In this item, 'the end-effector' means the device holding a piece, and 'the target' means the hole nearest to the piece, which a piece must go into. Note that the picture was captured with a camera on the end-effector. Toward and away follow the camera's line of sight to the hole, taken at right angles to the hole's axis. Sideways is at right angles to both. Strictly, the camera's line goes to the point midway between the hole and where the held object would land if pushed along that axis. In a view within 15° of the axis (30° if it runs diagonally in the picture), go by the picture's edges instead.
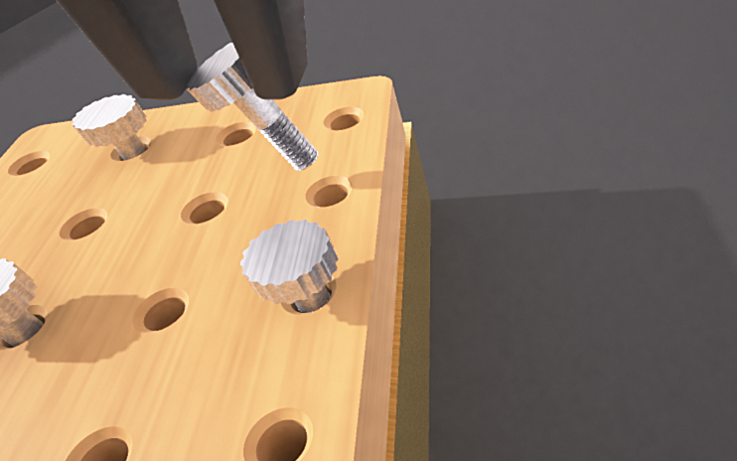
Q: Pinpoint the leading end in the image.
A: (307, 161)

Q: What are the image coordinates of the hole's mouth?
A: (328, 191)

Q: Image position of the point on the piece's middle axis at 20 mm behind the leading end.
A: (234, 80)

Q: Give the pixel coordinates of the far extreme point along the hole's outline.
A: (324, 181)

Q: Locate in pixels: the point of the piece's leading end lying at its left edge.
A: (295, 169)

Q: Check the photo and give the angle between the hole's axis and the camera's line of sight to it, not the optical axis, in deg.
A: 54°

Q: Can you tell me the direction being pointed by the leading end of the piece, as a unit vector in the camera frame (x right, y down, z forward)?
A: [0.44, 0.59, 0.68]

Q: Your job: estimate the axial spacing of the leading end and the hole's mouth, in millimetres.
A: 5.7 mm

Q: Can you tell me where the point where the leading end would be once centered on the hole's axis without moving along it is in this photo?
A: (319, 169)

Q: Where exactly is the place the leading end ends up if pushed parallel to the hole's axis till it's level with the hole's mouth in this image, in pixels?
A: (316, 182)

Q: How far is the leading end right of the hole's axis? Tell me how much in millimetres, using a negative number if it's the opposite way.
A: -1.6

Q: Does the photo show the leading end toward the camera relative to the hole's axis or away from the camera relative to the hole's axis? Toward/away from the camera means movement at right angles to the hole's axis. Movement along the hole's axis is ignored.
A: Away

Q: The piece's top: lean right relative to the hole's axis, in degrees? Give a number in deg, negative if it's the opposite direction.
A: -17

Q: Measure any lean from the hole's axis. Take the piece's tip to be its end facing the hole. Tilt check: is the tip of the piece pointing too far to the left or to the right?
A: right
